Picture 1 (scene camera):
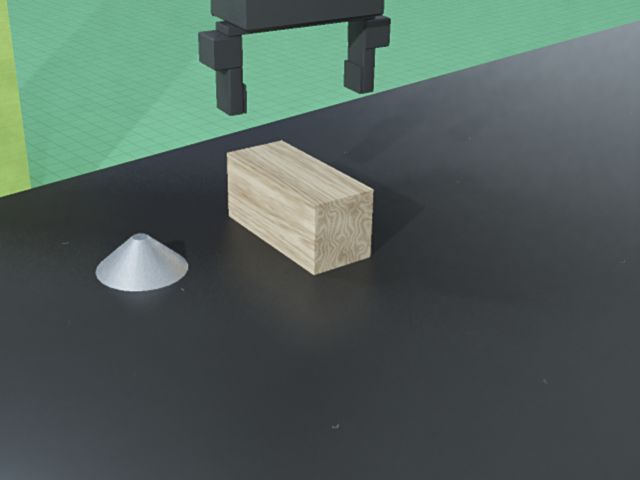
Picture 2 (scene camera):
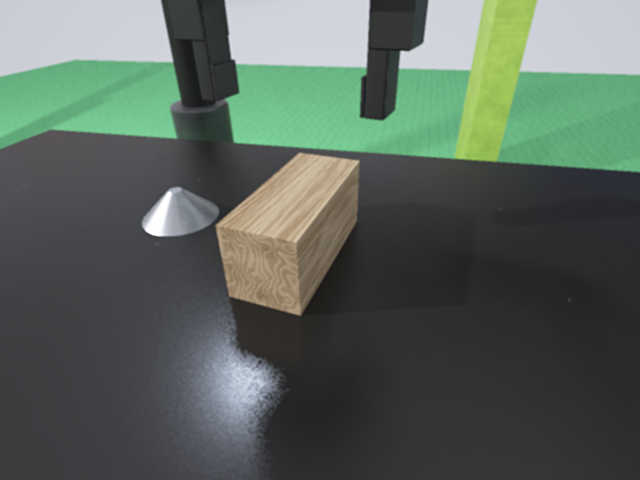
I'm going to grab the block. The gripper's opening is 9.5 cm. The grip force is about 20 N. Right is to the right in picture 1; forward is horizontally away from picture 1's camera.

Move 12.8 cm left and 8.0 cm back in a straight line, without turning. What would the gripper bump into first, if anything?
Nothing
